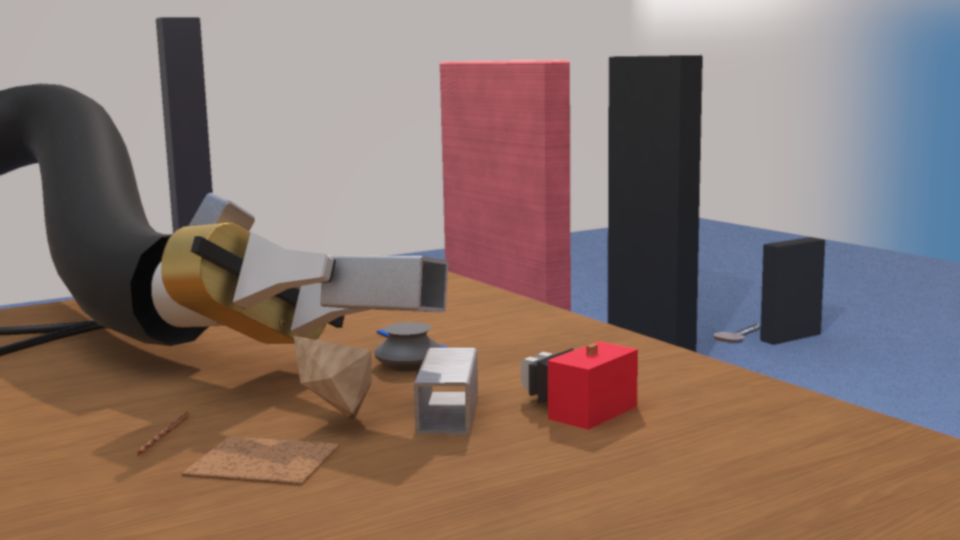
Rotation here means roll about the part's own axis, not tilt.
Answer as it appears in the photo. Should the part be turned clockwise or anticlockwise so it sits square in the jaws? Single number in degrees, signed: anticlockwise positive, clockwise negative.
-17.0

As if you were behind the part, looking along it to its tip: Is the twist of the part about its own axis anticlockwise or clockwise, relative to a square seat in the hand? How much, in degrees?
17.0° clockwise
